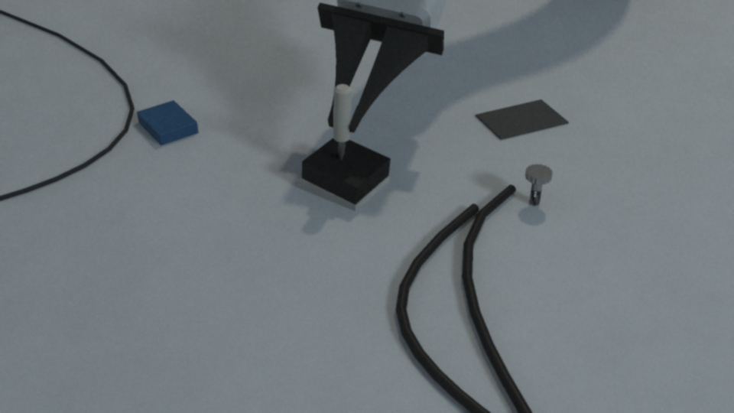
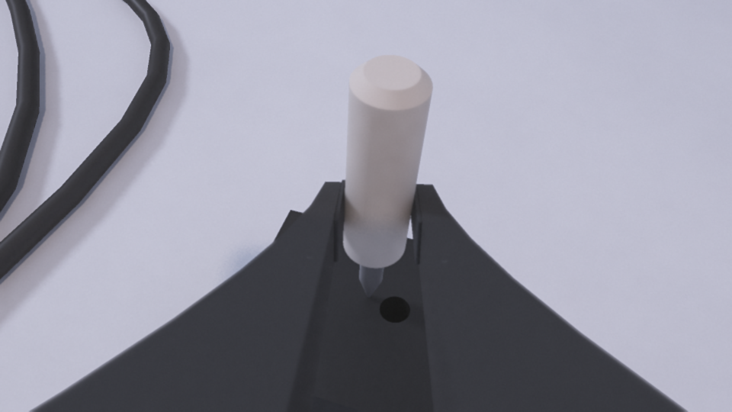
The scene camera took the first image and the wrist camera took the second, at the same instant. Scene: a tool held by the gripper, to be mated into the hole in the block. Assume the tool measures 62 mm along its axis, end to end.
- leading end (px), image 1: (341, 160)
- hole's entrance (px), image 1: (335, 156)
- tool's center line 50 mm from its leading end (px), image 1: (342, 101)
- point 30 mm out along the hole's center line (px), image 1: (337, 122)
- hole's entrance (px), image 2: (394, 309)
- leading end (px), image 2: (368, 296)
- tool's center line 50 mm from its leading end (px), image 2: (386, 131)
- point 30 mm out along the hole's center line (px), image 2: (401, 222)
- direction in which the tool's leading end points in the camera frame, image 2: [-0.05, 0.65, 0.76]
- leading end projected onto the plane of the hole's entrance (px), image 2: (368, 296)
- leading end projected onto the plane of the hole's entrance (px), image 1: (341, 160)
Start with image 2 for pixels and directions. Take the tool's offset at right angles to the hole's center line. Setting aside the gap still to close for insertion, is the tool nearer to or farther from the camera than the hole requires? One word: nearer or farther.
farther
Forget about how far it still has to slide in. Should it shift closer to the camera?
Yes
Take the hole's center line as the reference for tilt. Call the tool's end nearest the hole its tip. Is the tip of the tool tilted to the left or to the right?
The tip is tilted to the left.
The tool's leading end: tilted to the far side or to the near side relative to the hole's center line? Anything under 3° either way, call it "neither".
neither
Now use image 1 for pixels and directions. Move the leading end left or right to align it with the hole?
left
